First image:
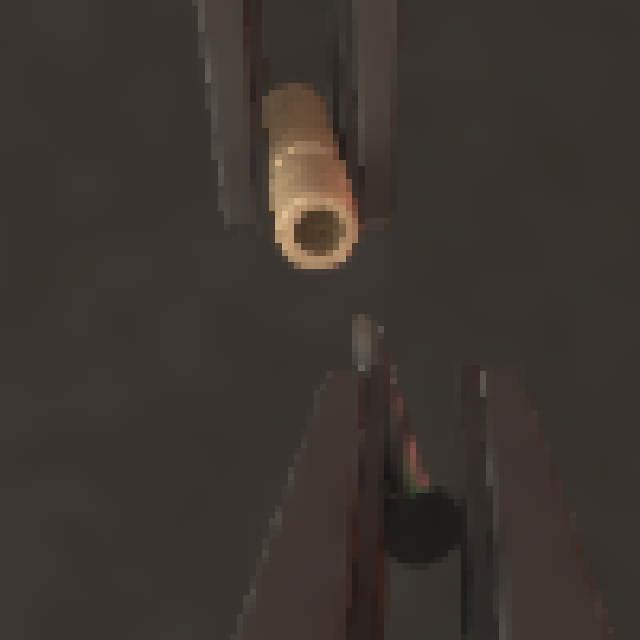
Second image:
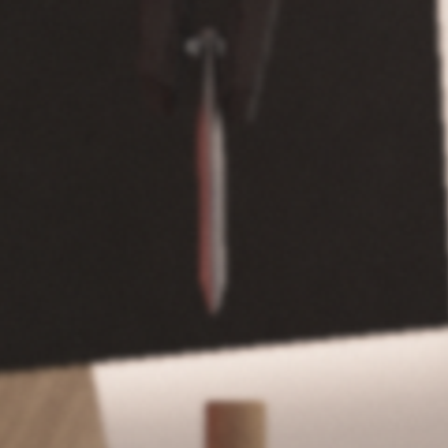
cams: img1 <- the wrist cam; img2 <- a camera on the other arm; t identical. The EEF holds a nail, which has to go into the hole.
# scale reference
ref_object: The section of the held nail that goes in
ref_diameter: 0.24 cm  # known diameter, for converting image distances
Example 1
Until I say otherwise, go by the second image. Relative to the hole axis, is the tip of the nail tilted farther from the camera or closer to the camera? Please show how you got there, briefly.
Tip at [213, 313]
30 mm back along its center line: [208, 58]
If it were straight, that would be at [213, 54]
The difference has a component of 3.4 px farther from the camera
At about 2.78 px/mm, that's 3.4 / 2.78 = 1.2 mm
Its tail end leans asin(1.2 / 30) = 2° that way, so its tip points closer to the camera
Answer: closer
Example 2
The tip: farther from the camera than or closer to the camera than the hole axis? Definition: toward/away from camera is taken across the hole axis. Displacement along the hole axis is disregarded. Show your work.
The second image: tip at [213, 313], hole at [234, 400]
The first image: tip at [360, 314], hole at [319, 232]
Let g be the gap along the axis, d the offset away from the second image's camera, and s the offset to the right in the second image
s ≈ -2.4 mm
In the second image it looks 10.0 mm out along the axis: 1.0 g = 10.0
In the first image it looks 7.2 mm out along the axis: 0.36 g + 0.92 d - 0.17 s = 7.2
Solving: g = 10.0 mm, d = 3.5 mm
Answer: farther
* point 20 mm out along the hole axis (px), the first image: [340, 325]
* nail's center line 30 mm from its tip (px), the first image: [416, 510]
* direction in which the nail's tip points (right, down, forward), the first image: [-0.17, -0.36, 0.92]
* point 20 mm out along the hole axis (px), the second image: [234, 221]
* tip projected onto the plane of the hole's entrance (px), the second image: [213, 400]
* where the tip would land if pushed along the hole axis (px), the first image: [348, 268]
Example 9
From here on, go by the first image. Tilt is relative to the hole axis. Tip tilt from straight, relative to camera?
3° toward the camera.
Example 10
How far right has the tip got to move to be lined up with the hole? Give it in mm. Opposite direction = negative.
-1.7
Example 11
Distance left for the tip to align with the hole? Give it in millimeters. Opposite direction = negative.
1.7
